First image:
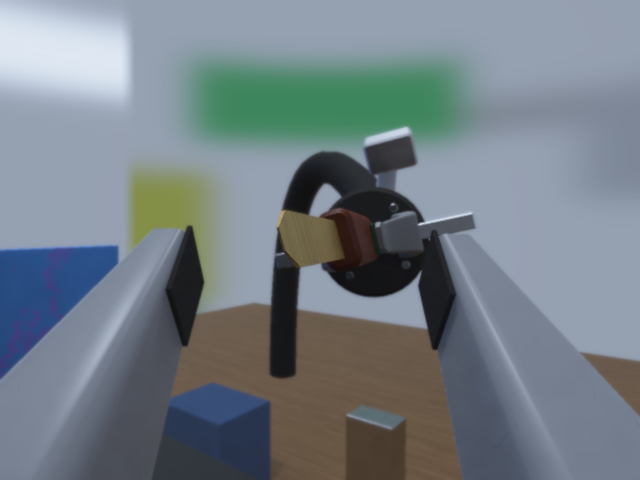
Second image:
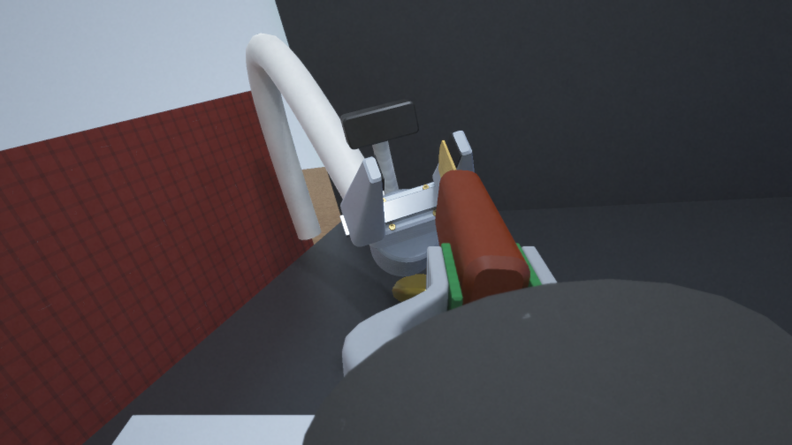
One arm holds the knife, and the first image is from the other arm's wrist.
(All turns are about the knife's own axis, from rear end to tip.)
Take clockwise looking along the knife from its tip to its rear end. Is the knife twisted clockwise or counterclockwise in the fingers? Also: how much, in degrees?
Counterclockwise, 4.2°

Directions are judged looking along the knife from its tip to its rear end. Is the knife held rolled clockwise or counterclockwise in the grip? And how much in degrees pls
Counterclockwise, 4.2°

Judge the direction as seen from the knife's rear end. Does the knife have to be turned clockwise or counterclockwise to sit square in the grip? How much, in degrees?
Counterclockwise, 4.2°
